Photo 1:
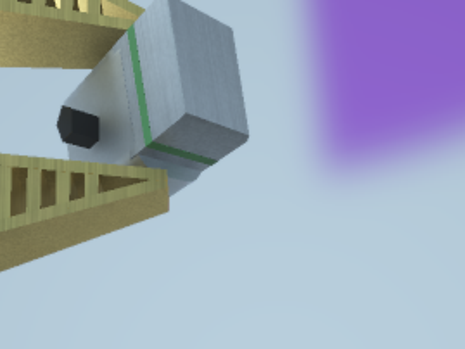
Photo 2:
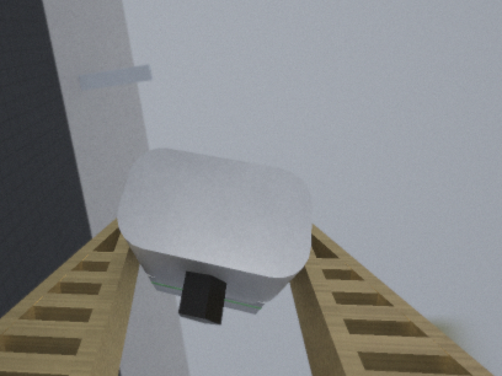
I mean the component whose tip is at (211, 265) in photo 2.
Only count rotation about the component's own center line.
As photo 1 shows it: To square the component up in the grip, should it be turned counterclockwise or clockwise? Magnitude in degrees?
Clockwise, 10°

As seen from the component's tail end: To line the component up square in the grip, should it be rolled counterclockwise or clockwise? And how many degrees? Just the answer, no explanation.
Counterclockwise, 10°

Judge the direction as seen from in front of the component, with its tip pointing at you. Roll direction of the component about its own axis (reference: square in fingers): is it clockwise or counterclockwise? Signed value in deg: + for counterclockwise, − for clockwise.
10

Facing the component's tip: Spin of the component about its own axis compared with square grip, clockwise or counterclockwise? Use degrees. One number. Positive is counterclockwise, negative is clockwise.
10
